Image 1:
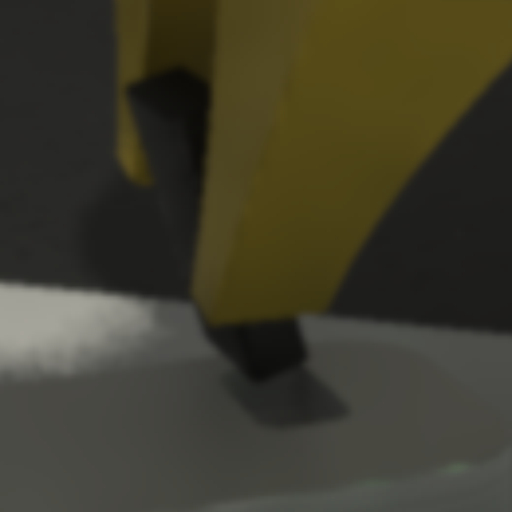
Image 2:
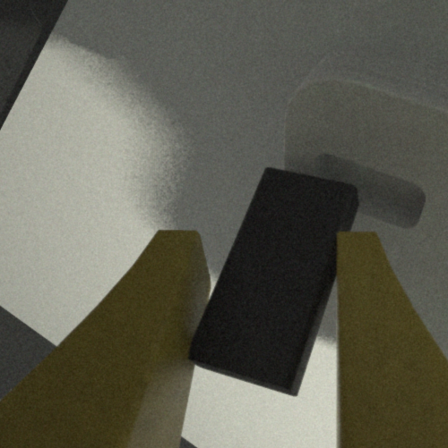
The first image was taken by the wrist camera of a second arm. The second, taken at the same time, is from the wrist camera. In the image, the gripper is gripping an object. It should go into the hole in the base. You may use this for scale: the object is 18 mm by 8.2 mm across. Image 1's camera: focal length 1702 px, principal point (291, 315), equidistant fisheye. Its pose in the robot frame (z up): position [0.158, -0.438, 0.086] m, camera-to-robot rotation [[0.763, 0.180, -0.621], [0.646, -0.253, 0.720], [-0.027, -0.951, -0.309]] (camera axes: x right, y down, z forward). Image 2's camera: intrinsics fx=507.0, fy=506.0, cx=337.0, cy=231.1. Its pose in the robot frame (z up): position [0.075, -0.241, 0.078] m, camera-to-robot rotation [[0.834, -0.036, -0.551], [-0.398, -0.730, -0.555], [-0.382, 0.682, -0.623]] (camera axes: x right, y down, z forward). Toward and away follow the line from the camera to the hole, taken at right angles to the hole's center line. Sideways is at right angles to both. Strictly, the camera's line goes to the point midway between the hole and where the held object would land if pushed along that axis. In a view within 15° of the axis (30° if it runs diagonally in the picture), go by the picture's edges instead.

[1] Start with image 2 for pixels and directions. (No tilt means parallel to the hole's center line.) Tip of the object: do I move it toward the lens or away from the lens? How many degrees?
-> Away from the lens, 14°
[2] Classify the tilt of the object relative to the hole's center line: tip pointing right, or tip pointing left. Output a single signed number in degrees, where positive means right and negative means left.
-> -11
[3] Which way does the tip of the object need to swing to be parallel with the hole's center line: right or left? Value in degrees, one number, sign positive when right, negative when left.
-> 11
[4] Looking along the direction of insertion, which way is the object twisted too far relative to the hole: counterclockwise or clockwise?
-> counterclockwise
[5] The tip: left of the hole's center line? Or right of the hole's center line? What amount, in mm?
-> left, 9.1 mm
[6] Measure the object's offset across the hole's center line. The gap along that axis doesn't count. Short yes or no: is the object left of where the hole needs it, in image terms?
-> Yes
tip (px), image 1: (255, 347)
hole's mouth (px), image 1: (282, 394)
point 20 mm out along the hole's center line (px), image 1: (277, 237)
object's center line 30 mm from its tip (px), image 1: (189, 138)
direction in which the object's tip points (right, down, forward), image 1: [0.26, 0.84, 0.48]
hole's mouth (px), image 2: (366, 192)
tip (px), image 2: (312, 186)
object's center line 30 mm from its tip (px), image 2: (255, 339)
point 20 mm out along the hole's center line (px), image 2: (323, 270)
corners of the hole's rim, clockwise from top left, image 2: (315, 148), (429, 188), (415, 233), (311, 194)
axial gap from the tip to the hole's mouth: 3.1 mm
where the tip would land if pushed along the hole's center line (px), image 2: (319, 176)
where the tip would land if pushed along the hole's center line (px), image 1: (256, 369)
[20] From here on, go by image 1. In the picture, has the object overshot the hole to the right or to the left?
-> It has overshot to the left.
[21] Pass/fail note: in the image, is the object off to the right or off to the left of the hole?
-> Off to the left
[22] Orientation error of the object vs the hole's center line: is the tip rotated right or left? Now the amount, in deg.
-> right, 14°
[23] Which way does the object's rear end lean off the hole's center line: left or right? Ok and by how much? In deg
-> left, 14°
